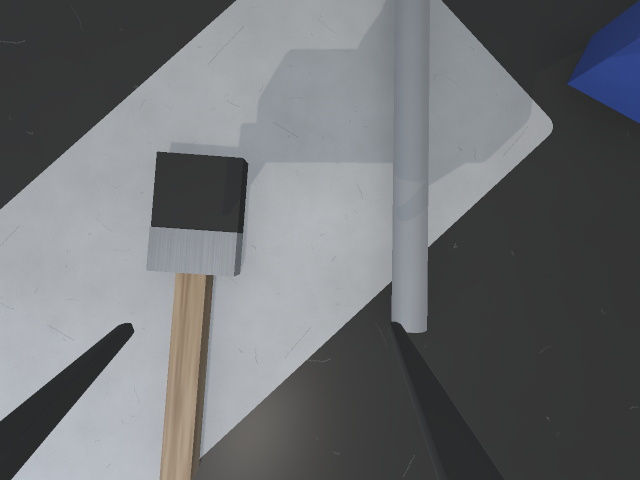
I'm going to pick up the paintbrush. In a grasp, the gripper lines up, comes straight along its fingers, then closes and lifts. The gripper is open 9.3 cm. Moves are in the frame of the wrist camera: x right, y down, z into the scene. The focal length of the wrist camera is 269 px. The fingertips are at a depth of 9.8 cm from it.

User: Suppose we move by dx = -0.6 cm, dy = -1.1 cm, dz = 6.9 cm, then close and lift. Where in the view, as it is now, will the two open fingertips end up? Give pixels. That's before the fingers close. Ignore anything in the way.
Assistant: (201, 274) and (351, 273)

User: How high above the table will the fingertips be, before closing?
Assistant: 0.5 cm

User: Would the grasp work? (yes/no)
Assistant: no

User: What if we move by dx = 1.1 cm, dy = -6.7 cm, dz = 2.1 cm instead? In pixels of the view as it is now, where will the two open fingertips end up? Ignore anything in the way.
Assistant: (191, 160) and (401, 161)

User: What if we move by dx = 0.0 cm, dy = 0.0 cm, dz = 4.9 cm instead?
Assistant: (195, 298) and (366, 297)
